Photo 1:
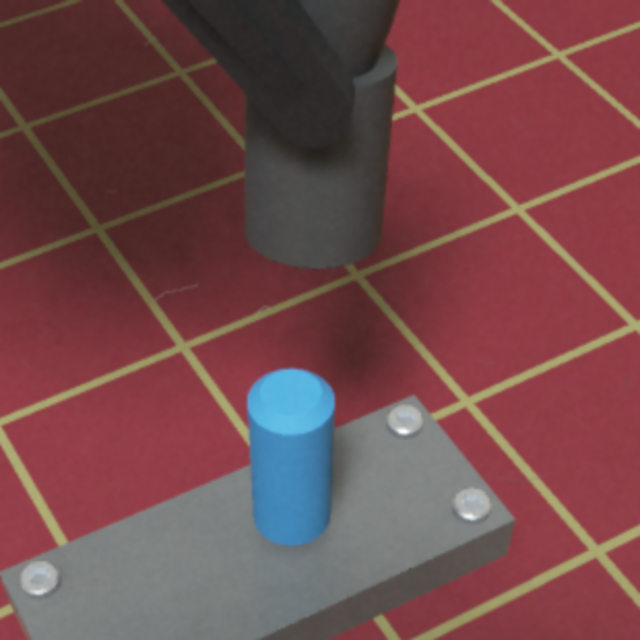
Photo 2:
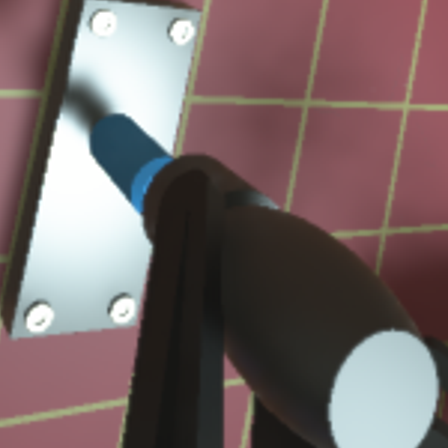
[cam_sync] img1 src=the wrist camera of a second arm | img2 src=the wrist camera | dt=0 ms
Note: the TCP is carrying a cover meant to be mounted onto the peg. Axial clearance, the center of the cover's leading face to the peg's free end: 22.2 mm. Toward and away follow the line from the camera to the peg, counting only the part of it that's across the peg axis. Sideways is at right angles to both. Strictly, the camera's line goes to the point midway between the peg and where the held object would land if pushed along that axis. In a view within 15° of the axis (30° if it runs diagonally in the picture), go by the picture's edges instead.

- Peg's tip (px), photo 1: [290, 392]
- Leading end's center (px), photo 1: [313, 233]
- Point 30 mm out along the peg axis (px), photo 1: [289, 231]
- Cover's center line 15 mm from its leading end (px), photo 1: [318, 127]
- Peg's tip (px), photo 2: [162, 191]
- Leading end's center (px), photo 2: [189, 205]
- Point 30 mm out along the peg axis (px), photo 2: [229, 261]
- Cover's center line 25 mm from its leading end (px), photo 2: [239, 254]
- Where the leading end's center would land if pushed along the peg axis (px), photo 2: [144, 159]
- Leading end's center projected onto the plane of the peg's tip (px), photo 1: [311, 349]
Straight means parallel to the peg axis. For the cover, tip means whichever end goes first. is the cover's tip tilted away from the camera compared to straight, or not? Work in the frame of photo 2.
yes
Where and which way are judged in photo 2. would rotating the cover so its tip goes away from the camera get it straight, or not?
no
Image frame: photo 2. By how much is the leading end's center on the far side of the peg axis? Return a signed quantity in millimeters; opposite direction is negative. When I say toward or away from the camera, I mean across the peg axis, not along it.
-9
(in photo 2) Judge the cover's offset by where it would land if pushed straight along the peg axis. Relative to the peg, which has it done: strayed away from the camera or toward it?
toward
